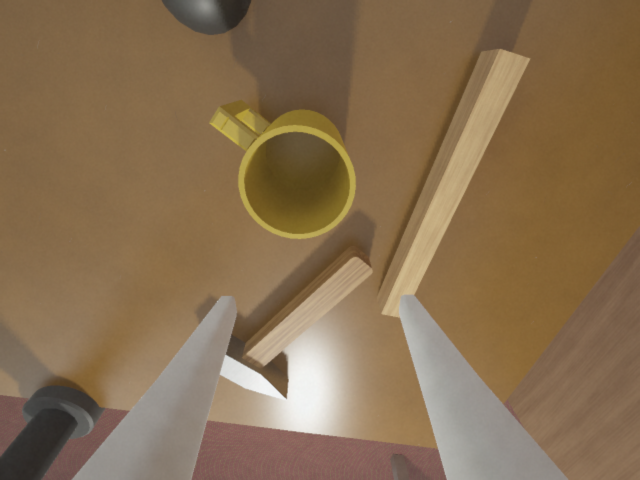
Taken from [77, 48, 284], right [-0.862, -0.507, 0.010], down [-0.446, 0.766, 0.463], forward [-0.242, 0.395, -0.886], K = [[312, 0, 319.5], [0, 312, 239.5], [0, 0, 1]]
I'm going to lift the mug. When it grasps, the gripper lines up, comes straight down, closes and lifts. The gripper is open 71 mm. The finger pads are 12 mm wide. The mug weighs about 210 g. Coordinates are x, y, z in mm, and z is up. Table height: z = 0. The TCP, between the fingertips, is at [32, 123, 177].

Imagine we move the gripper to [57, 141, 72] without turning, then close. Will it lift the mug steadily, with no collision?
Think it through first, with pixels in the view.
Open fingertips: [226, 215] and [323, 214]
Their height above the table: 72 mm
Way in: a finger hits the mug at [330, 223].
Answer: No.

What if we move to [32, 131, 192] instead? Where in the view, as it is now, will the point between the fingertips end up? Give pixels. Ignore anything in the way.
[308, 341]

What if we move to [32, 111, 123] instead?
[327, 229]
